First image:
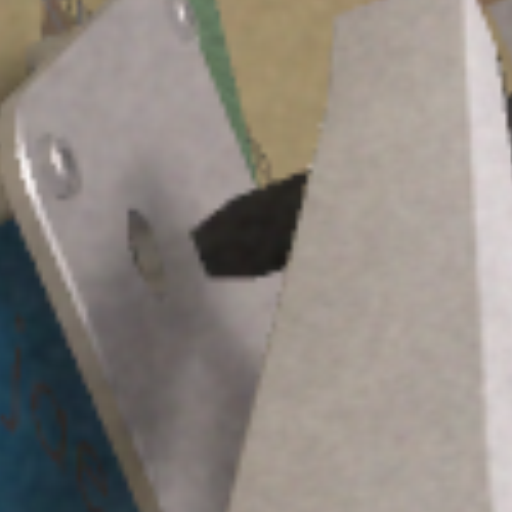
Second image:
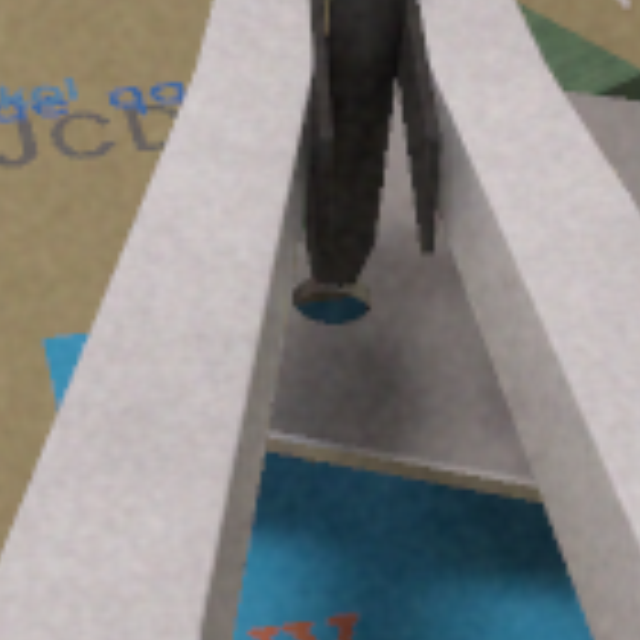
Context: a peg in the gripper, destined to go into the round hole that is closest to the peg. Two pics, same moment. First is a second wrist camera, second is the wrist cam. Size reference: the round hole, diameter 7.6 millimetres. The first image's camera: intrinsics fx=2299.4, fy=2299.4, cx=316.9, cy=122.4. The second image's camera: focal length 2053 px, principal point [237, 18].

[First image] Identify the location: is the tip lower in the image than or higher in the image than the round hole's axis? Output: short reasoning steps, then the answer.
Tip at [199, 255], round hole at [147, 253]
Gap along the axis ≈ 4.7 mm
Pushed straight in, it lands at [143, 274]
Its miss has a component of 18.5 px down in the image
Scale that way ≈ 12.75 px/mm
Offset = 18.5 / 12.75 = 1.5 mm
Final answer: Lower
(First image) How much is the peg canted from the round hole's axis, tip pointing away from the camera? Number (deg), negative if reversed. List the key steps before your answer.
If it were straight, the peg would be seen about 75° from end-on
It's seen about 91° from end-on
Its back end leans 91 - 75 = 16° away from the camera, so its tip points towards the camera
Final answer: -16
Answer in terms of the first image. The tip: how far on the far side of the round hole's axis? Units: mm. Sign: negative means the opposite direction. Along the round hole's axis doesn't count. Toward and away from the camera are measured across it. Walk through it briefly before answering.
The first image: tip at [199, 255], round hole at [147, 253]
The second image: tip at [334, 278], round hole at [332, 298]
Let g be the gap along the axis, d the offset away from the first image's camera, and s the offset downward in the first image
s ≈ 1.5 mm
In the first image it looks 3.8 mm out along the axis: 0.96 g + 0.28 d = 3.8
In the second image it looks 0.1 mm across the axis (right is positive): 0.43 d + 0.9 s = 0.1
Solving: g = 4.8 mm, d = -2.9 mm
Final answer: -2.9
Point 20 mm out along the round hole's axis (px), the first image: [383, 173]
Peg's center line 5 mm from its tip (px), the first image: [259, 233]
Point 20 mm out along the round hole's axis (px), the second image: [337, 116]
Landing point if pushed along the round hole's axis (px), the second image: [333, 319]
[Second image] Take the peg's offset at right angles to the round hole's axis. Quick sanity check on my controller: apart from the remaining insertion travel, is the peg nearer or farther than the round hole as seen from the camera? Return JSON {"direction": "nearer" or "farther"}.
{"direction": "nearer"}
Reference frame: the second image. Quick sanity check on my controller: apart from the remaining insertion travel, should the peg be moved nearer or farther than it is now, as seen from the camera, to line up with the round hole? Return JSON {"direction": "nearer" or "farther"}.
{"direction": "farther"}
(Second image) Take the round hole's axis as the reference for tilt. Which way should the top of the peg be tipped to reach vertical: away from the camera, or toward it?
toward
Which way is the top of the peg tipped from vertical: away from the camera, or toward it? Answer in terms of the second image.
away
